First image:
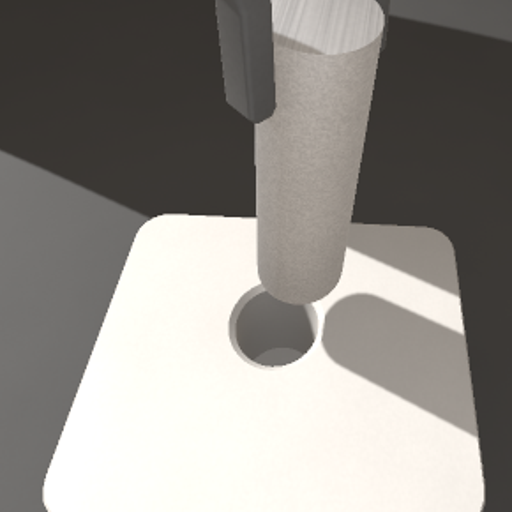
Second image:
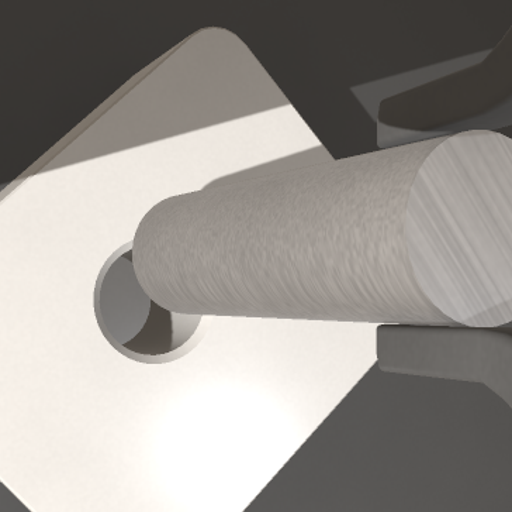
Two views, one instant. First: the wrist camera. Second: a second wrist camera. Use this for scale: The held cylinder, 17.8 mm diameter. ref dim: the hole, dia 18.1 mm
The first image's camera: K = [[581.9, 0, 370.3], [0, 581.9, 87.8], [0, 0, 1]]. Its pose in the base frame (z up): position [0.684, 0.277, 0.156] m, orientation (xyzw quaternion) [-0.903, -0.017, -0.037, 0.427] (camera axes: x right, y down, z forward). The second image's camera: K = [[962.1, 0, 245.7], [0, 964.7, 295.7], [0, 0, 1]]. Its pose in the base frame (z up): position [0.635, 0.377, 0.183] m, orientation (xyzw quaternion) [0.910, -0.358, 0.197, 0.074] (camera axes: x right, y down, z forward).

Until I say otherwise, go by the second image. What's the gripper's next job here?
Swing the held cylinder's rear end 4° to the near side, pivoting on its tip. Move the held cylinder 7 mm toward the bottom of the picture. Then guide it straight in.
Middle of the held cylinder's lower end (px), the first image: (300, 264)
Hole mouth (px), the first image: (277, 322)
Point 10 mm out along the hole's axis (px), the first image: (276, 297)
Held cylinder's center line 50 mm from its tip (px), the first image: (313, 89)
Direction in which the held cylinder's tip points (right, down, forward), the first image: [-0.12, 0.73, 0.67]
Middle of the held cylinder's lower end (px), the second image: (187, 254)
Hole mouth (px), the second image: (155, 299)
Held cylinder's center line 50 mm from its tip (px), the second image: (389, 237)
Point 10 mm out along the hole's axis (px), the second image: (177, 299)
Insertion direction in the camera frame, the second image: [-0.41, 0.01, 0.91]
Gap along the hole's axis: 15 mm
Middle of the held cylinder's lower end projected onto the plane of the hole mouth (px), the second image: (155, 258)
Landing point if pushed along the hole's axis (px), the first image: (300, 302)

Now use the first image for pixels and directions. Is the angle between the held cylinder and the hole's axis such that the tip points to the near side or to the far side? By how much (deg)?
Far side, 3°
